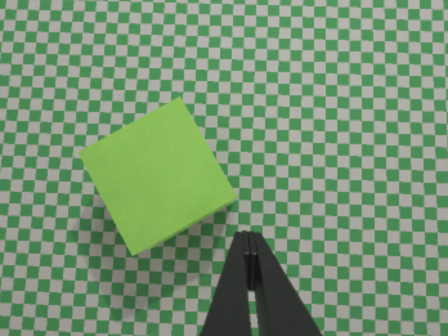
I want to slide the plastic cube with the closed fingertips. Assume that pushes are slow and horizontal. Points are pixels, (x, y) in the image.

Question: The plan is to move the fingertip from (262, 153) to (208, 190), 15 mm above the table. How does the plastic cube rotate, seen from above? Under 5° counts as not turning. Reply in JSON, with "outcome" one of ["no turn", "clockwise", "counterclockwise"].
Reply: {"outcome": "clockwise"}
